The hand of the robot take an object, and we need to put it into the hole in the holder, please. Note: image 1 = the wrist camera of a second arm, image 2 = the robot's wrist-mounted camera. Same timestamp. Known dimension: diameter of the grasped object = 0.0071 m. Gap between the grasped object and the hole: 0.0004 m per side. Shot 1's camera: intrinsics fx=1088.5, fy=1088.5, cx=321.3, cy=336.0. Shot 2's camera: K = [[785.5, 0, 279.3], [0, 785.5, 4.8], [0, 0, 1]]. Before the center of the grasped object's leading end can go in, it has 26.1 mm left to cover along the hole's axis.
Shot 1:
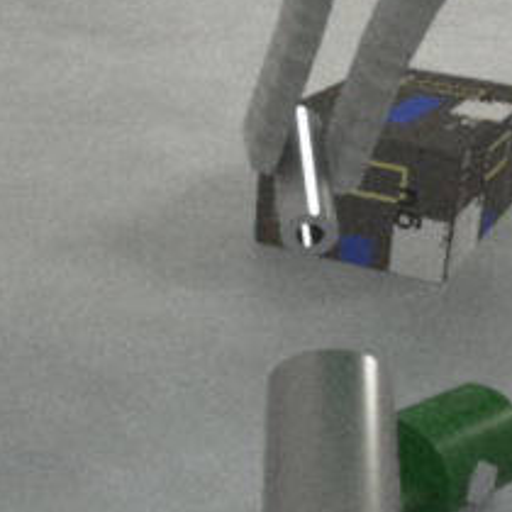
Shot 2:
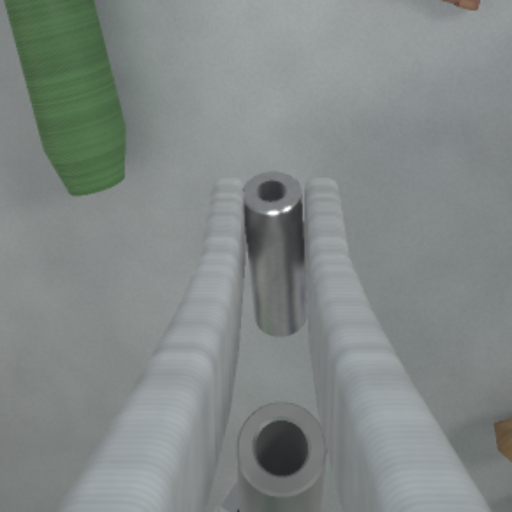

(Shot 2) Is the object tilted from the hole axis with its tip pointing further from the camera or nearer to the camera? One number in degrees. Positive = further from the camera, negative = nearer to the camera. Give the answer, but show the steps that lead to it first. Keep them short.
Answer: Tip at x=280, y=313
20 mm back along its center line: x=272, y=203
If it were straight, that would be at x=282, y=216
The difference has a component of 13.9 px further from the camera
At about 6.82 px/mm, that's 13.9 / 6.82 = 2.0 mm
Its back end leans asin(2.0 / 20) = 6° that way, so its tip points nearer to the camera
Answer: -6
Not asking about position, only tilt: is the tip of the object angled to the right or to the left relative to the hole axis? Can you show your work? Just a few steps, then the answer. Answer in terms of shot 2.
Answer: Tip at x=280, y=313
20 mm back along its center line: x=272, y=203
If it were straight, that would be at x=282, y=216
The difference has a component of 9.9 px to the left
At about 8.46 px/mm, that's 9.9 / 8.46 = 1.2 mm
Its back end leans asin(1.2 / 20) = 3° that way, so its tip points to the right
Answer: Right
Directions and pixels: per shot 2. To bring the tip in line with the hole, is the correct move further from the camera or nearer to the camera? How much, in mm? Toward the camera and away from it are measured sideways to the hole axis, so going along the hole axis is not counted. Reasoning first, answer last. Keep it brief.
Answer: Shot 2: tip at x=280, y=313, hole at x=281, y=446
Shot 1: tip at x=310, y=234, hole at x=329, y=385
Let g be the gap along the axis, d the offset away from shot 2's camera, and s the offset to the right in shot 2
s ≈ -0.4 mm
In shot 2 it looks 15.3 mm out along the axis: 0.41 g + 0.91 d = 15.3
In shot 1 it looks 18.5 mm out along the axis: 0.81 g - 0.54 d - 0.22 s = 18.5
Solving: g = 26.1 mm, d = 5.1 mm
Answer: 5.1 mm nearer
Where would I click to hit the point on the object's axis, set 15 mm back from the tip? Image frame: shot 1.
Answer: x=299, y=159
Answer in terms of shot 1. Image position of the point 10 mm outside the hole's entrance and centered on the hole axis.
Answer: x=328, y=311
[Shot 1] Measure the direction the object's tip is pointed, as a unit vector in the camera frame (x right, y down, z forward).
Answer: [0.10, 0.73, -0.68]
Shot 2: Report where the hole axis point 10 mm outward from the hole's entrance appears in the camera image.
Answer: x=282, y=412
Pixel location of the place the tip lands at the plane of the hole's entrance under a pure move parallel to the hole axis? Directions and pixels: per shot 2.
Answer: x=279, y=411
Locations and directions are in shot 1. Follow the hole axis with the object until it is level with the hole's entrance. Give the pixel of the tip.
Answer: x=309, y=410
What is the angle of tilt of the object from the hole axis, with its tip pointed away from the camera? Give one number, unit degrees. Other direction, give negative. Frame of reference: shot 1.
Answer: -4
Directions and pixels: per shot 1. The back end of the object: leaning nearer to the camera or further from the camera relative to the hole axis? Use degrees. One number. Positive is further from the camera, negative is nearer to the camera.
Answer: 4
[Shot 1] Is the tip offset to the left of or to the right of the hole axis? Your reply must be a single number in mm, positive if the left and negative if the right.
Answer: 2.2
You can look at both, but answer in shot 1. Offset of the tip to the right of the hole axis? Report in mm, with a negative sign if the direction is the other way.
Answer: -2.2
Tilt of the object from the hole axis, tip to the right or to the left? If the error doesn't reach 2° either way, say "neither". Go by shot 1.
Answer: Right
